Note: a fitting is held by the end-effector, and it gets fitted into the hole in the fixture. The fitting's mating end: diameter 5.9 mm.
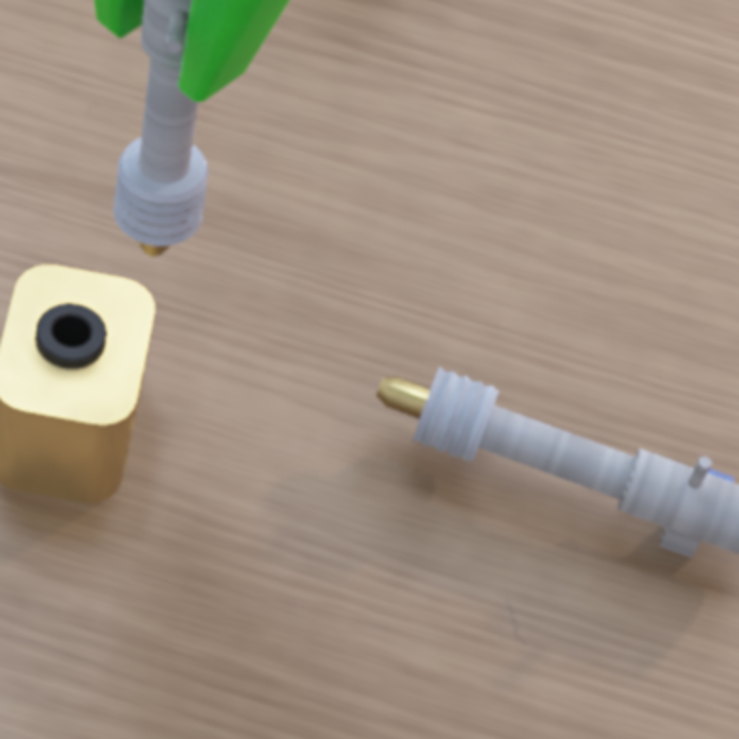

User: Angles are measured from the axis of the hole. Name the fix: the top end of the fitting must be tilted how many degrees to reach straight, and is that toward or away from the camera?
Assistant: 3.0 degrees toward the camera

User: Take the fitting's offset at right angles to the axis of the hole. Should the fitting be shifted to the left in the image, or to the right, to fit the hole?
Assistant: It should be shifted to the left.

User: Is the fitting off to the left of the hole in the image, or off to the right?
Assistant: It's off to the right.
